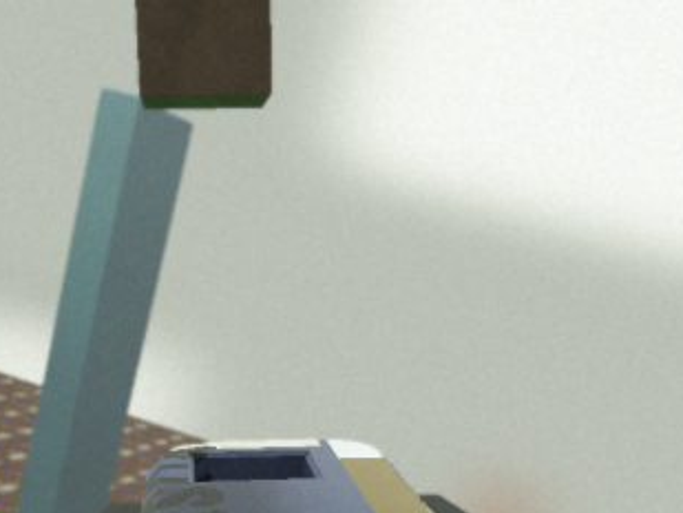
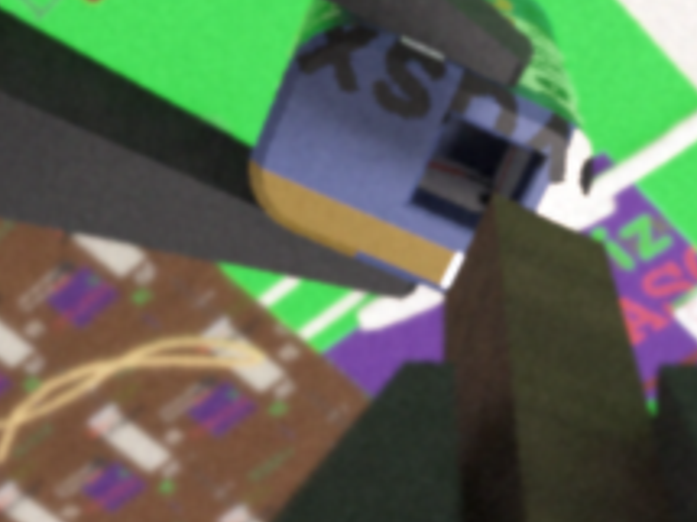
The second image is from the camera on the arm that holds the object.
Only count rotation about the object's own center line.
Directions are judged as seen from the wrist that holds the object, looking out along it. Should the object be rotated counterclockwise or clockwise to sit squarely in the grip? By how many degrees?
24 degrees counterclockwise

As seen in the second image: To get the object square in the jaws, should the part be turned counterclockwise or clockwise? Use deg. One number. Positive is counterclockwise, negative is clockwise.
24

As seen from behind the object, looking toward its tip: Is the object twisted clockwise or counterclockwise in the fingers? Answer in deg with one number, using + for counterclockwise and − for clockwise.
-24
